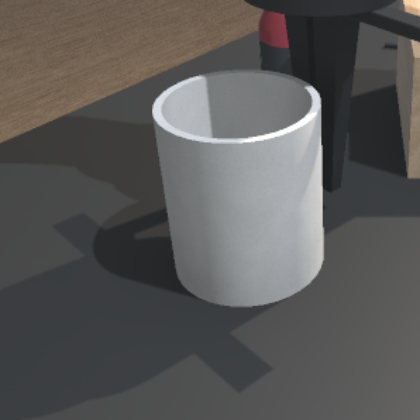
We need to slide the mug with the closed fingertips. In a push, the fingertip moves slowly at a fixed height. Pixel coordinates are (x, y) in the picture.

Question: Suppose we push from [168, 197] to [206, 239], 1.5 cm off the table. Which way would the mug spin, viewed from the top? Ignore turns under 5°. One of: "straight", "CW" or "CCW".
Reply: CCW
